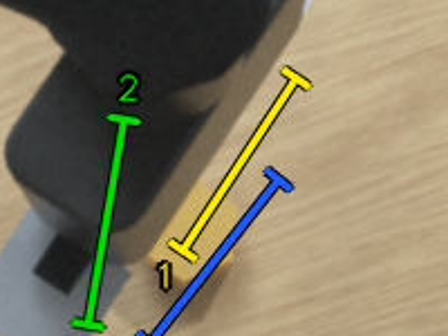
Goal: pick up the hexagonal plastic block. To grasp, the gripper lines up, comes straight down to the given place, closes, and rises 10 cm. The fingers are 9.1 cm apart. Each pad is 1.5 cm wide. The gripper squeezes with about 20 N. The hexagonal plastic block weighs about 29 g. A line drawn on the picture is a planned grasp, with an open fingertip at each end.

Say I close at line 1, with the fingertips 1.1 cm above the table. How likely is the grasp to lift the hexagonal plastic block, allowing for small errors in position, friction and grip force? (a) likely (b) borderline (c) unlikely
c
